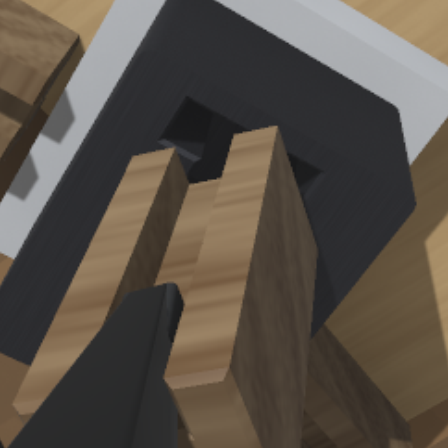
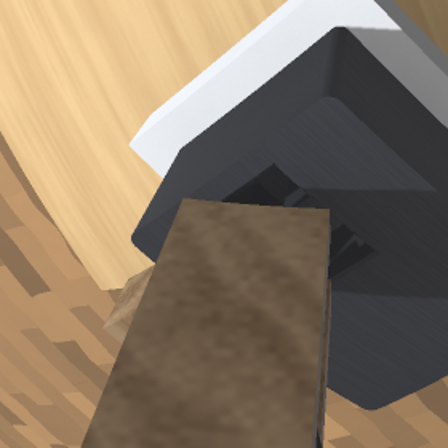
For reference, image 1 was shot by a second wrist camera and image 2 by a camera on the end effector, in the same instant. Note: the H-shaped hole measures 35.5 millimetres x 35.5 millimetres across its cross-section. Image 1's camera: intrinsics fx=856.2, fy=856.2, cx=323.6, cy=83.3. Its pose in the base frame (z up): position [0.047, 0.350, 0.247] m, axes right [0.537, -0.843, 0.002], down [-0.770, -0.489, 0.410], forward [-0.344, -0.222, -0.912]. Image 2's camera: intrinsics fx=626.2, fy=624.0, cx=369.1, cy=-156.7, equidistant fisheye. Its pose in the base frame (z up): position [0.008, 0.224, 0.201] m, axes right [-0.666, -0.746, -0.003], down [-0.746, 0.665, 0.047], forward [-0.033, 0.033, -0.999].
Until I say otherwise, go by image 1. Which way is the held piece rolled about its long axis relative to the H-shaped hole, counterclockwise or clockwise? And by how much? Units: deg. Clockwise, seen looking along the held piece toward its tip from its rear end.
clockwise, 43°
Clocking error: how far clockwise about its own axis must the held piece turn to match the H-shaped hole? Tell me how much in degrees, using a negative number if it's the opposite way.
-43
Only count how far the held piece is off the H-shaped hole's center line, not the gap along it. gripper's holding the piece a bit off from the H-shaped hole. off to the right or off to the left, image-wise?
to the right
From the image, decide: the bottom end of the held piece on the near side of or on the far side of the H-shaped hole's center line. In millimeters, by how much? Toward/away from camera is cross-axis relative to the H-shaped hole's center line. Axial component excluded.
near side, 3.9 mm
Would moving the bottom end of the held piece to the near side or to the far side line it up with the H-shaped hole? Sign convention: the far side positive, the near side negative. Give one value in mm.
+3.9
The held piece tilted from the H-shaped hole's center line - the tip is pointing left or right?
right
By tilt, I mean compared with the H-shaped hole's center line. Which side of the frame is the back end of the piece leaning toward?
Left
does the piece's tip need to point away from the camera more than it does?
yes
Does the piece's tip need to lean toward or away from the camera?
It needs to lean away from the camera.
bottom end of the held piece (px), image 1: (228,200)
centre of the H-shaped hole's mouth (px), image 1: (217,194)
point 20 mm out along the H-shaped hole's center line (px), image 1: (207,243)
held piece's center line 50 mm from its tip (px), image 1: (186,359)
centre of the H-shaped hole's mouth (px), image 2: (275,246)
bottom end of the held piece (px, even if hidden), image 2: (260,252)
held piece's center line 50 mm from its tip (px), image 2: (225,419)
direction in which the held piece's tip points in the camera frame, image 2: [-0.01, -0.10, 1.00]
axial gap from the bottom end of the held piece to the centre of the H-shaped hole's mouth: 8.1 mm
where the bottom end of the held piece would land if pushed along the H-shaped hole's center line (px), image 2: (265,233)
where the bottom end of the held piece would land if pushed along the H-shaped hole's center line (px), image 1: (231,182)
